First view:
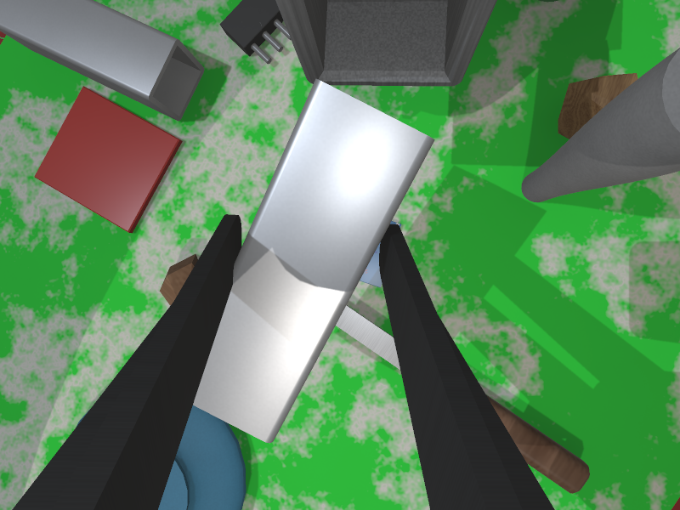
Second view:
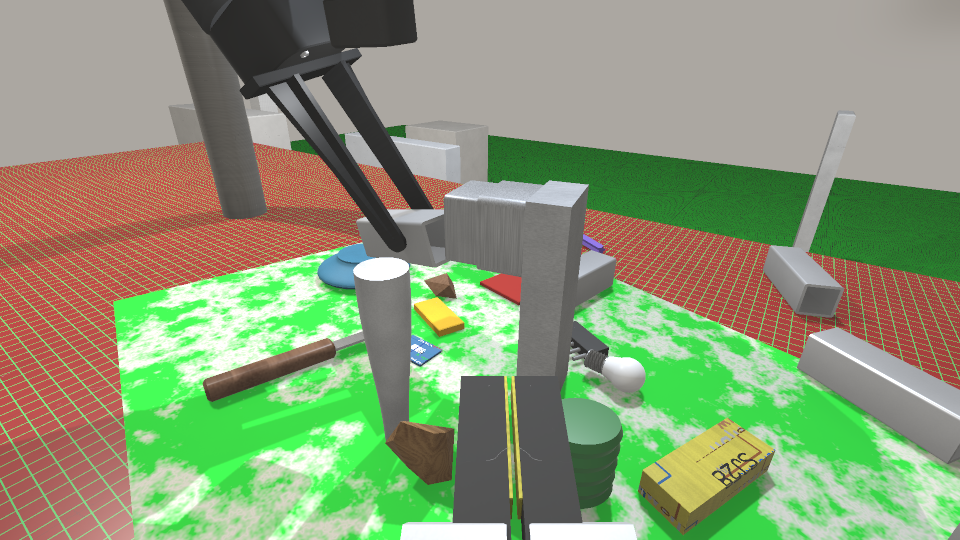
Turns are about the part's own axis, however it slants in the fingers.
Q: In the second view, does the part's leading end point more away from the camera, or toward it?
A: Toward
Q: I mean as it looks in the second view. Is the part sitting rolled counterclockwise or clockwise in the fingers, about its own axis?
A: Clockwise
